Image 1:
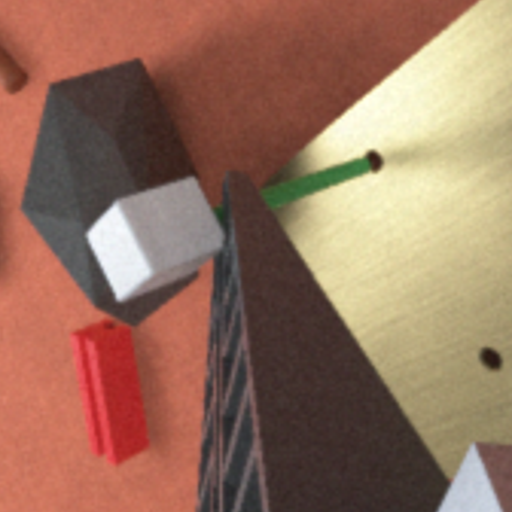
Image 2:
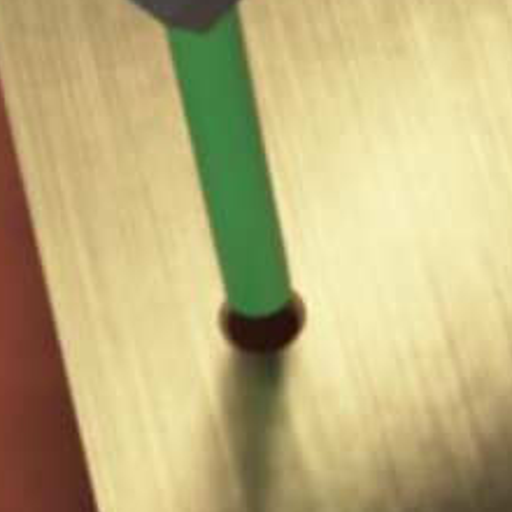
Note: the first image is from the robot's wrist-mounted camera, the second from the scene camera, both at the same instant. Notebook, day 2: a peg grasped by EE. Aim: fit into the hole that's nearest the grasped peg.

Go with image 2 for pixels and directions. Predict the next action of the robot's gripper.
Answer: It's lined up and straight, so guide it straight in.
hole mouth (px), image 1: [373, 161]
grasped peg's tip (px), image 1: [362, 165]
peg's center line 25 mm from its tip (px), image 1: [285, 193]
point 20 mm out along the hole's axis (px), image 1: [314, 182]
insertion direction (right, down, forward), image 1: [0.76, -0.24, 0.60]
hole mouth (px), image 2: [262, 317]
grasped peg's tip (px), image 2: [258, 287]
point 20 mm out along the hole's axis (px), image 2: [224, 133]
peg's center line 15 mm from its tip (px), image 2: [228, 147]
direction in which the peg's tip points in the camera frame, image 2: [0.00, 0.52, 0.85]
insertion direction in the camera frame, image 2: [0.00, 0.52, 0.85]
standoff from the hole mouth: 3.7 mm
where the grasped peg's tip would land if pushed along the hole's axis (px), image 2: [264, 318]
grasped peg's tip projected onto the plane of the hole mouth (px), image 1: [372, 162]

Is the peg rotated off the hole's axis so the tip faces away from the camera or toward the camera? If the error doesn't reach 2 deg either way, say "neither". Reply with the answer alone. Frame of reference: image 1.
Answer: neither
